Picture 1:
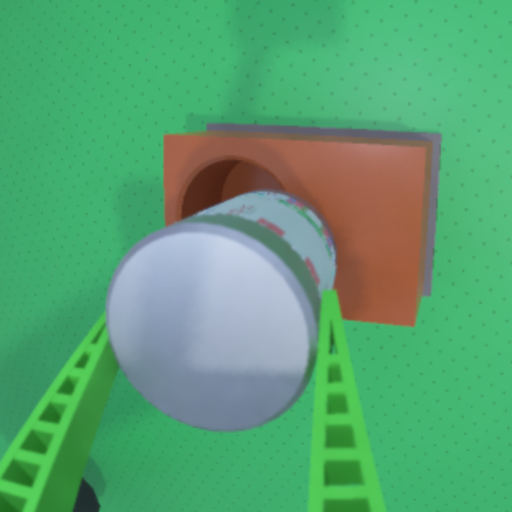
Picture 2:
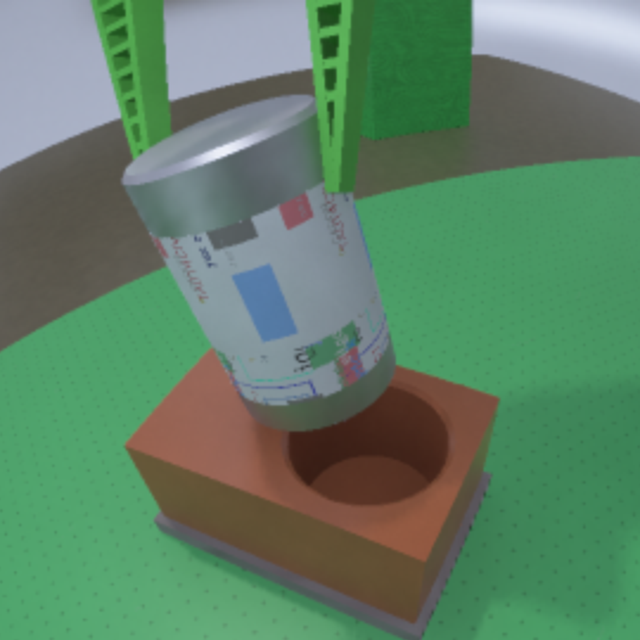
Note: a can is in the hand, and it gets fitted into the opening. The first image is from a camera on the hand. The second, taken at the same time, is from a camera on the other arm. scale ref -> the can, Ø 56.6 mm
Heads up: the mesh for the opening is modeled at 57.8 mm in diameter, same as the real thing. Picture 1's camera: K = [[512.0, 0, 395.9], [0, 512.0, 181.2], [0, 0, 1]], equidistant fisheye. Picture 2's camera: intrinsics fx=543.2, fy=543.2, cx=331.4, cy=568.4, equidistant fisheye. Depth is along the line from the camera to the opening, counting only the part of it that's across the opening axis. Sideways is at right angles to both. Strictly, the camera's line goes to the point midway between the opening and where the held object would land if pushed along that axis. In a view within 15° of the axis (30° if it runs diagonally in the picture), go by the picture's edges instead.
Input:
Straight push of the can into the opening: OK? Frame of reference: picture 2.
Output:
Not yet. Swing the can's tail end 11° right, pivoting on its leading end. Move the can 15.6 mm right and 19.4 mm towards the camera. Then slide it straight in.
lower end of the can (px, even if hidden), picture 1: (270, 255)
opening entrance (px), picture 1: (232, 223)
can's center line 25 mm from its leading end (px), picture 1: (259, 269)
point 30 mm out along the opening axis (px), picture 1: (201, 238)
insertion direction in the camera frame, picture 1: [0.13, -0.13, 0.98]
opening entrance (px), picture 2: (368, 435)
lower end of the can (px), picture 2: (319, 377)
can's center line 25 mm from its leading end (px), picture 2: (297, 323)
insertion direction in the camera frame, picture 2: [0.07, 0.47, 0.88]
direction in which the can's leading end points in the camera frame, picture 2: [0.27, 0.48, 0.84]
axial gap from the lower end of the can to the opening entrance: 11.8 mm
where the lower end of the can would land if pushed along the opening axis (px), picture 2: (322, 400)
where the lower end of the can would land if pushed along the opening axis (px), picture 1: (280, 248)
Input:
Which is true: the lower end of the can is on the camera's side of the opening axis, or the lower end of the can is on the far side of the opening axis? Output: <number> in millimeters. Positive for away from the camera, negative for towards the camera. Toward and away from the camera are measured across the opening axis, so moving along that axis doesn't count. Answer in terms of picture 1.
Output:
-14.3
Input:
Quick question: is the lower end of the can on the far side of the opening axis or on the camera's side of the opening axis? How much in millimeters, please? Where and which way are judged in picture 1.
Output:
14.3 mm to the camera's side
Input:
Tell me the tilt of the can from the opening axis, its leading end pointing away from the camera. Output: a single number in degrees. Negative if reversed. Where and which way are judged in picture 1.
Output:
11
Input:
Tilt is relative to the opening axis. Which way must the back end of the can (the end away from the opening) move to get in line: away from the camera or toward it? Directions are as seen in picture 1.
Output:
Away from the camera
